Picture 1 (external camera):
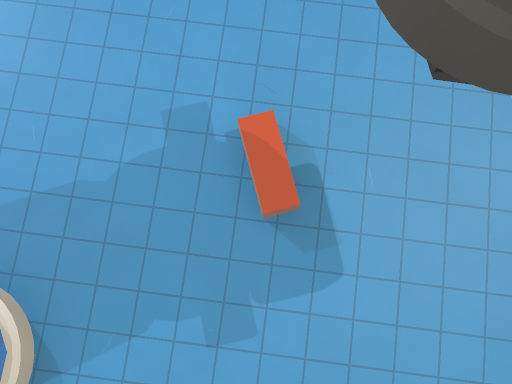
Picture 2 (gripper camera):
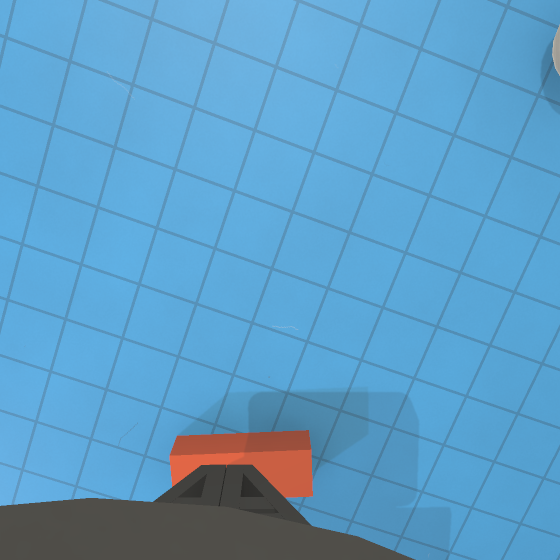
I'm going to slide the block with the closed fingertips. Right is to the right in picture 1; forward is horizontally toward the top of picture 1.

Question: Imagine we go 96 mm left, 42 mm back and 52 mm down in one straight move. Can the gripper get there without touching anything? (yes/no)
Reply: yes
